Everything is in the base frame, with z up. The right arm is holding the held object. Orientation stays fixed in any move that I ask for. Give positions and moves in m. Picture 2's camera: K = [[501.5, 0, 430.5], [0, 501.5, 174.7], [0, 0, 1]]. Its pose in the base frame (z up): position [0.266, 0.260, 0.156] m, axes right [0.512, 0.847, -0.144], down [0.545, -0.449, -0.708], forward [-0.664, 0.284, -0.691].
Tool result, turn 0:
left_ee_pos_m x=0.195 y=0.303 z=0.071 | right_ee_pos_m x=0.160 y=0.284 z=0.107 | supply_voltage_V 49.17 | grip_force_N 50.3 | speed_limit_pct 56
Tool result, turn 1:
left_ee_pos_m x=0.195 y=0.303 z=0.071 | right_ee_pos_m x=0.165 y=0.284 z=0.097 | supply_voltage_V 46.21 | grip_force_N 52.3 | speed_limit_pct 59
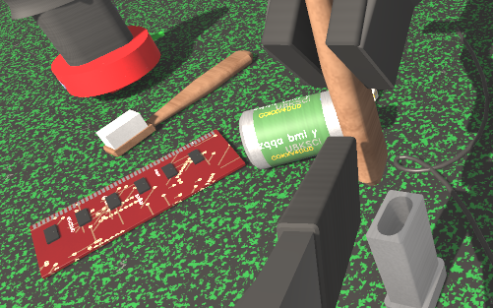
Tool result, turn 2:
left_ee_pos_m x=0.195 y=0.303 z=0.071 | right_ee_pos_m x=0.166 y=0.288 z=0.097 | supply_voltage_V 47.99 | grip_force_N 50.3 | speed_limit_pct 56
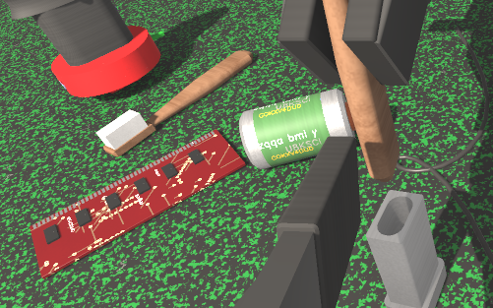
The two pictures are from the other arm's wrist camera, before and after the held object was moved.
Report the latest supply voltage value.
47.99 V
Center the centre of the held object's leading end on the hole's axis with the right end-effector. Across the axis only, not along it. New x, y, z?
x=0.169 y=0.286 z=0.097
